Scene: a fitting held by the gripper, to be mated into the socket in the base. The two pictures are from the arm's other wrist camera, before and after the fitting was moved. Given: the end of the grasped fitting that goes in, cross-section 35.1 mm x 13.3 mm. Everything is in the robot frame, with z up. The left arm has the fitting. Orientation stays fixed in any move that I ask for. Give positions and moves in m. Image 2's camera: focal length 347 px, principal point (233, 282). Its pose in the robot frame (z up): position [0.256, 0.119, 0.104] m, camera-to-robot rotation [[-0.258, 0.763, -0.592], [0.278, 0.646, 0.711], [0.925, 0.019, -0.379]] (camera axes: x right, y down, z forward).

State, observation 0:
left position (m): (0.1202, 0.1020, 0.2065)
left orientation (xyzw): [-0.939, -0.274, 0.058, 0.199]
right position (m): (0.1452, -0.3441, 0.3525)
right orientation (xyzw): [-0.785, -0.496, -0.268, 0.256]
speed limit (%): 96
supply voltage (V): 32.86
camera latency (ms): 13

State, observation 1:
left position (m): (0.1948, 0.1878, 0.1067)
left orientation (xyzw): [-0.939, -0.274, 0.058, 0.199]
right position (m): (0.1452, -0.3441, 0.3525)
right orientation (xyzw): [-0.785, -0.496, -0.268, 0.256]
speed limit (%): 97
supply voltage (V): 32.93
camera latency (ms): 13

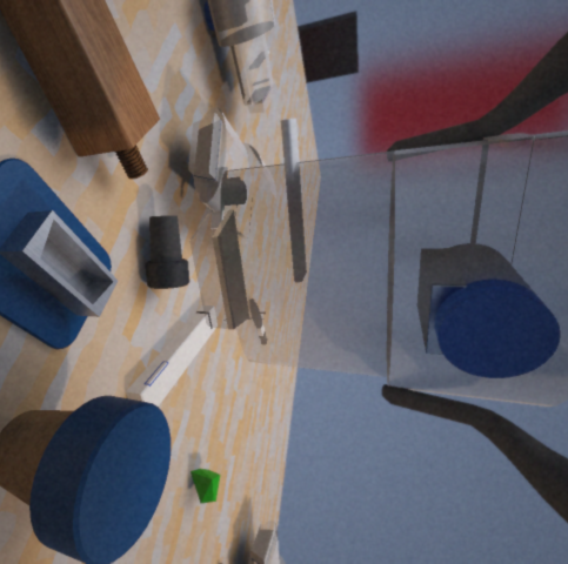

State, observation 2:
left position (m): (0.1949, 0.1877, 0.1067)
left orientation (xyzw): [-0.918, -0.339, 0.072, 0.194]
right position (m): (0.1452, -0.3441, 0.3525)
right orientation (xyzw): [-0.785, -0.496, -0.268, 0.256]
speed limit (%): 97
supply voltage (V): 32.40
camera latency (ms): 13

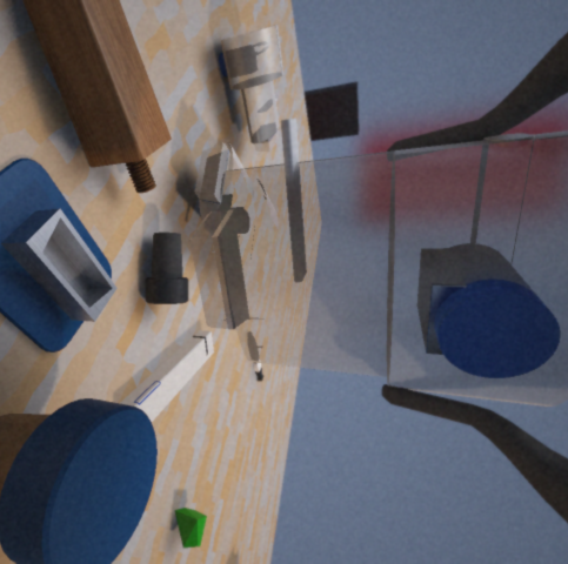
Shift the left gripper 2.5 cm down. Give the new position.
(0.1949, 0.1877, 0.0817)
